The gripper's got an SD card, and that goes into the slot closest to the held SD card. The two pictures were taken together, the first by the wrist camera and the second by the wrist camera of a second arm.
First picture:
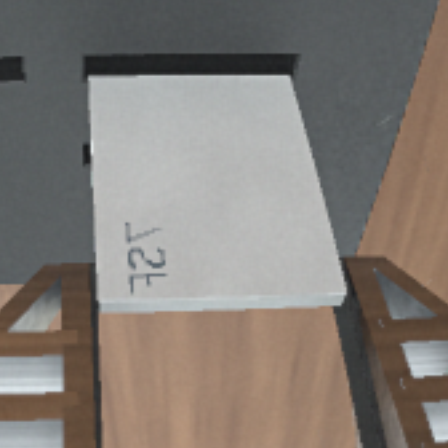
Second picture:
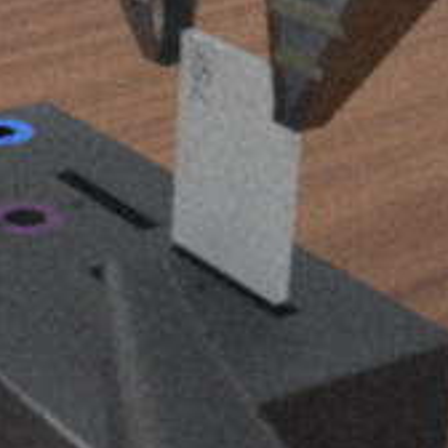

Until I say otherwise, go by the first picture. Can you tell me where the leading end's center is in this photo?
(189, 80)
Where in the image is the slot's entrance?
(191, 67)
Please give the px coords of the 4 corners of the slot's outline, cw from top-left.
(83, 57), (297, 56), (293, 79), (84, 81)
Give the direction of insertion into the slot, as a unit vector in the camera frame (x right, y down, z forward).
[0.00, -0.76, 0.64]
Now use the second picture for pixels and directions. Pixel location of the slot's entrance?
(232, 278)
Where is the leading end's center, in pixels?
(227, 269)
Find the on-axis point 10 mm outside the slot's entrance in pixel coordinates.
(237, 213)
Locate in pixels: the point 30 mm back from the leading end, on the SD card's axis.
(240, 67)
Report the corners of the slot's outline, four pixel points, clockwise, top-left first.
(169, 247), (190, 242), (300, 310), (279, 317)
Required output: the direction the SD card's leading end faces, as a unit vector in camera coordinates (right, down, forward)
[0.00, 0.89, 0.46]
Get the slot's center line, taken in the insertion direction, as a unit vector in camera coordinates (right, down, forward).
[0.00, 0.89, 0.46]
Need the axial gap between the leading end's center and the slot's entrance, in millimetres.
1.4 mm
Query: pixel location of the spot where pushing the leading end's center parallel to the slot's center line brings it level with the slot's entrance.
(226, 278)
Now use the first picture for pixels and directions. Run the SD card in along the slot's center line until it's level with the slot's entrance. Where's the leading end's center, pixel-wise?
(188, 73)
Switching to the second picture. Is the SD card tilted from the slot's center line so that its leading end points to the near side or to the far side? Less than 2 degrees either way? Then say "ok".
ok
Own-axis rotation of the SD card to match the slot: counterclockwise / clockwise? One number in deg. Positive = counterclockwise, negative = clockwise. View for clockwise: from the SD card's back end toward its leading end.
0
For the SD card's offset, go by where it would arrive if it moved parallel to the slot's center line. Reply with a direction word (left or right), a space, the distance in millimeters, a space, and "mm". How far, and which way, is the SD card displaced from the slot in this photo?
left 0.9 mm
